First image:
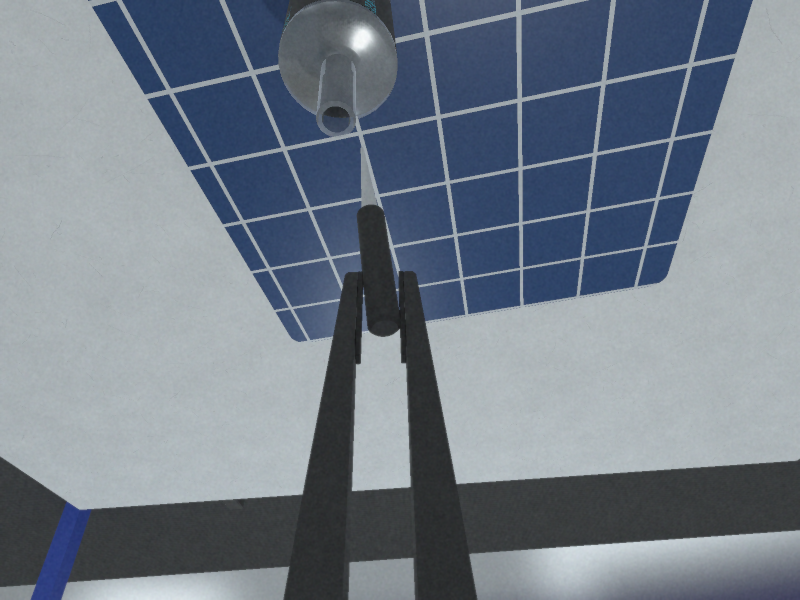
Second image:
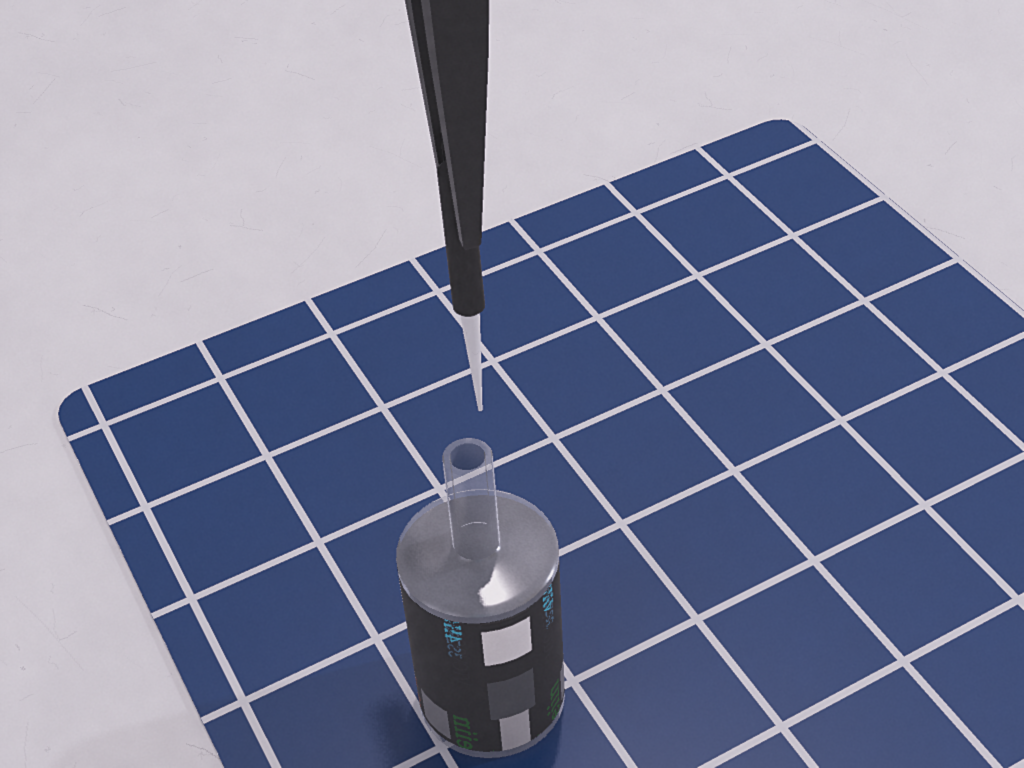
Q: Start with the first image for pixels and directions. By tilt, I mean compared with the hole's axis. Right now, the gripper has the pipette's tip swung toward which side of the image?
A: Left
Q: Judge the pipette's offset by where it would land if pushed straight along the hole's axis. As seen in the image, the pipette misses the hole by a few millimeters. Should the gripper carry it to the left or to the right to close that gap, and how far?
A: To the left, 9.9 mm
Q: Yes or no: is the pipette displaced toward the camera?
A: No
